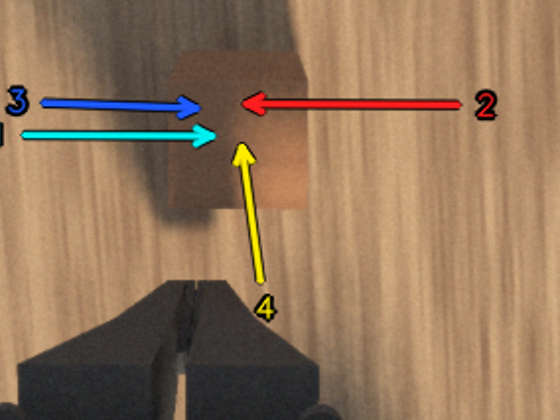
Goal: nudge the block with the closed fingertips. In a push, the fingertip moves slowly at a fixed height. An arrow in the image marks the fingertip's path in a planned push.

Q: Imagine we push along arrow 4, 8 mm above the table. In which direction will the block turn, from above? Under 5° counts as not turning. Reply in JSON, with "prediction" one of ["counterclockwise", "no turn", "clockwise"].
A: {"prediction": "no turn"}
